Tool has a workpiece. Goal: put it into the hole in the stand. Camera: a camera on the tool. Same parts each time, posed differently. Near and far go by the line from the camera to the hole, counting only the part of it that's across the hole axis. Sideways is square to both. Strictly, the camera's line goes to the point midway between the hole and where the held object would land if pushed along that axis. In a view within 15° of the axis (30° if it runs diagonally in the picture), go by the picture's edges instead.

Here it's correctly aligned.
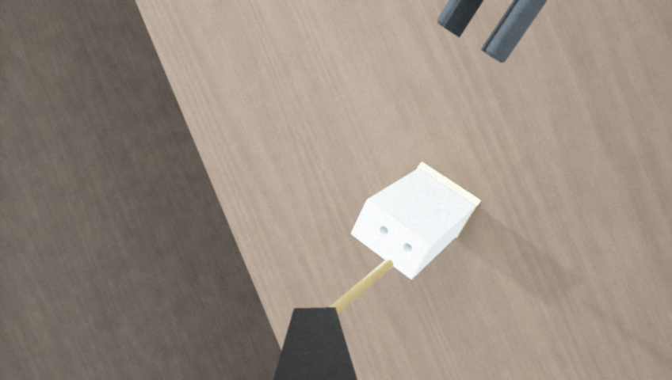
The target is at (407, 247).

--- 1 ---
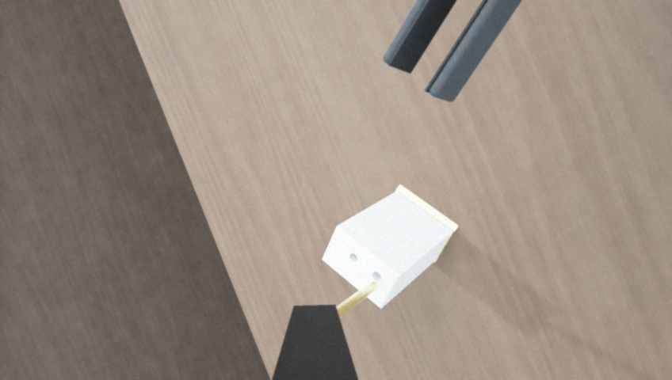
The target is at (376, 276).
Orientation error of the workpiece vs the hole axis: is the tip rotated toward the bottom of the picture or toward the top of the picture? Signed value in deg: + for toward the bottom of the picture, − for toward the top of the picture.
1

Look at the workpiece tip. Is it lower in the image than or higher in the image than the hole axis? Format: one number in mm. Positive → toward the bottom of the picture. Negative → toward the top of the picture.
2

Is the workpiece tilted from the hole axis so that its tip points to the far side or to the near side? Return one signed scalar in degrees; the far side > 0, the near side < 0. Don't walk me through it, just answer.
15

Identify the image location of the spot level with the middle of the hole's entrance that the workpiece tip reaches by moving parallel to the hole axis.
(377, 282)

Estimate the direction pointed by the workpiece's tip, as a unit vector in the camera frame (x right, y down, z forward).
[0.45, -0.11, 0.89]

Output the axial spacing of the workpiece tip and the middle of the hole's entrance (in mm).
3 mm

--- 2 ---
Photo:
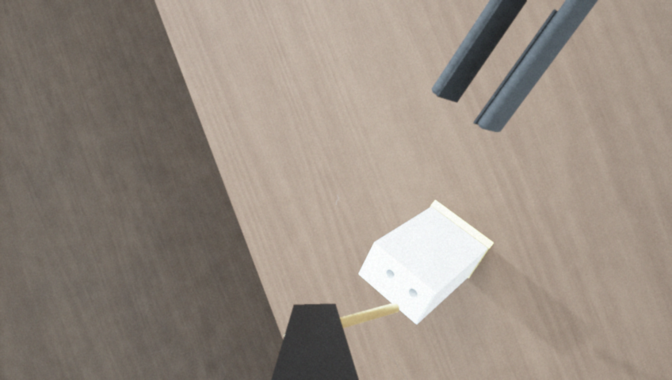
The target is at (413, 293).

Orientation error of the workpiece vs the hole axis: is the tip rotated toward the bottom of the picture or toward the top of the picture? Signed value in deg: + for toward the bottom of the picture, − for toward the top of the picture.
12

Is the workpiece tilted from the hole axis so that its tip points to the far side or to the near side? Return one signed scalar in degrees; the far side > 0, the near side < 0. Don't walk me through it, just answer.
14

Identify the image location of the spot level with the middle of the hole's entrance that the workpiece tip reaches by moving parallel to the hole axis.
(413, 293)

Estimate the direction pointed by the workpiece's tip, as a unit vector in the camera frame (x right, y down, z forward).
[0.61, 0.04, 0.79]

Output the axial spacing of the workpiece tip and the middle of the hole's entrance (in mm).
15 mm

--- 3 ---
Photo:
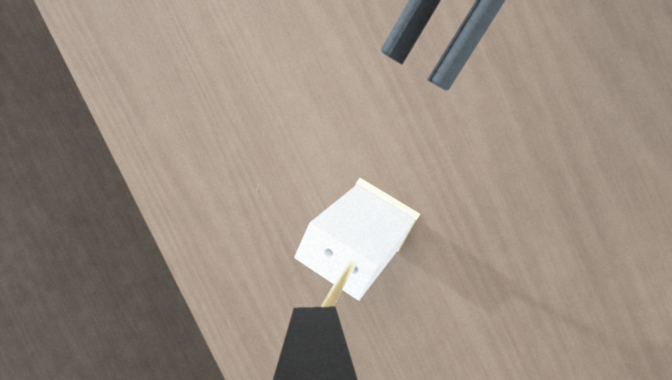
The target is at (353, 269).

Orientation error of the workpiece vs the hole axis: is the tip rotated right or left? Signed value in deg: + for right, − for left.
-6

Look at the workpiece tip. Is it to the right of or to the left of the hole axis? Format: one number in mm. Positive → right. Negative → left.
-2

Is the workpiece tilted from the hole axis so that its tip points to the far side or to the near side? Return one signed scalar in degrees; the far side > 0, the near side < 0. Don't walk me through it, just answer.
9

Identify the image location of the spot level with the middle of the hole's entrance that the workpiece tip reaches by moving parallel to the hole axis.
(352, 262)

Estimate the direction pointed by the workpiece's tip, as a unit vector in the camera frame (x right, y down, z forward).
[0.27, -0.27, 0.92]

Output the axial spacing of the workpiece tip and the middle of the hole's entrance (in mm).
1 mm

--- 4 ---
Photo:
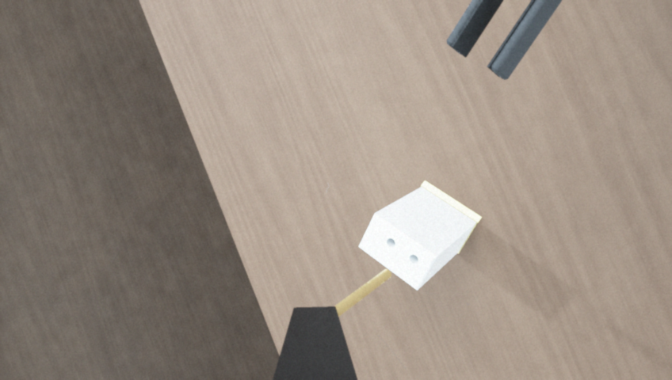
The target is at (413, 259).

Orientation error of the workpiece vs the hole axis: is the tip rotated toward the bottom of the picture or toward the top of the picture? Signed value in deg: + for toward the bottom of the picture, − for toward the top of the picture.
1

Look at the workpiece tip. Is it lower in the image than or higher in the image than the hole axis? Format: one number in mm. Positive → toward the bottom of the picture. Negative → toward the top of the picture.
-2

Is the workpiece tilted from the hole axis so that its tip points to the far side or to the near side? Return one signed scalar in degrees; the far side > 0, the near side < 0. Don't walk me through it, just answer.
1

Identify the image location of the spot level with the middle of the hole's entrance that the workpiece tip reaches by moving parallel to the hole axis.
(414, 252)

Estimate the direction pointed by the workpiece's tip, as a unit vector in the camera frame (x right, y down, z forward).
[0.55, -0.21, 0.81]

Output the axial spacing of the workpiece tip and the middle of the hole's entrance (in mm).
27 mm

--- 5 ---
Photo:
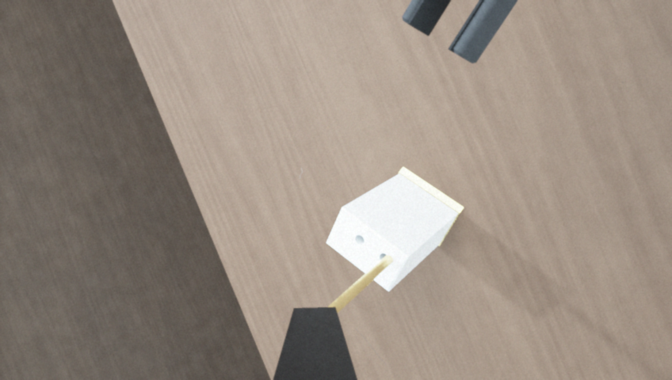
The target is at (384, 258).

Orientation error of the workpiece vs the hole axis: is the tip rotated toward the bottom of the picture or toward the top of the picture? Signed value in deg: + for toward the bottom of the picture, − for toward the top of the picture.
-1

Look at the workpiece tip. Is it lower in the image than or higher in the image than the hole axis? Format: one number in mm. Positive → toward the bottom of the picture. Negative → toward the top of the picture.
2

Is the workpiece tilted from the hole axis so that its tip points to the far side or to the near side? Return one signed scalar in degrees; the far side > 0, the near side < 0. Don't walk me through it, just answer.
-1

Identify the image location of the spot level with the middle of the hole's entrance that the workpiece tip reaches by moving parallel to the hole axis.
(389, 258)

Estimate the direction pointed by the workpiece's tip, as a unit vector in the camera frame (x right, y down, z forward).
[0.56, -0.32, 0.76]

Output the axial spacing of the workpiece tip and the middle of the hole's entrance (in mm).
0 mm

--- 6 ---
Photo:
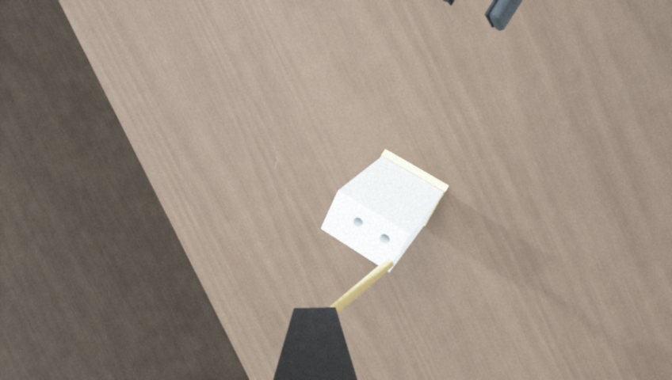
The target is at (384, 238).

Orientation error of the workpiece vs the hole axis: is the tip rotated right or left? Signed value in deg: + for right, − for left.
8

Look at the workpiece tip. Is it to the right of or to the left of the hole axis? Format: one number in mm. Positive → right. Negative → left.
8

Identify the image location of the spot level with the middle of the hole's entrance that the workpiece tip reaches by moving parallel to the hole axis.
(391, 260)

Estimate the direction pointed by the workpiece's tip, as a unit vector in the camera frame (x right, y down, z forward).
[0.56, -0.29, 0.77]

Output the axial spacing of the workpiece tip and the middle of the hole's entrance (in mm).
2 mm

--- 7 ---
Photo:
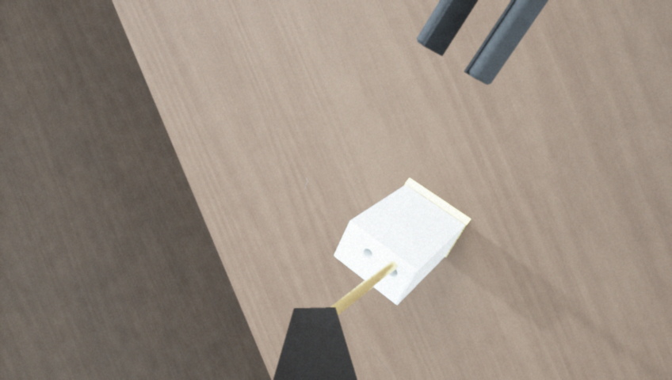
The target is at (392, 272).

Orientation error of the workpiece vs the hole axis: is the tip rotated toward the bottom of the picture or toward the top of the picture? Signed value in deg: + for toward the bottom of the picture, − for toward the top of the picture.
2

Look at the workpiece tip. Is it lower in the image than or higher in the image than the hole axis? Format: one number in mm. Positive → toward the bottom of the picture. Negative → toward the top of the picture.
-2

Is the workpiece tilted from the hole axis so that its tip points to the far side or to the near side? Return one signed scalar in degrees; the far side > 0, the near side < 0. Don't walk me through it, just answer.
-1

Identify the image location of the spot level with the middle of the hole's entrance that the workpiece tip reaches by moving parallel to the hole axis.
(393, 264)

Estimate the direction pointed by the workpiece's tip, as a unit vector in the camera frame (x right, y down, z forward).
[0.59, -0.28, 0.75]

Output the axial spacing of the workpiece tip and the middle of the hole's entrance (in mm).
0 mm
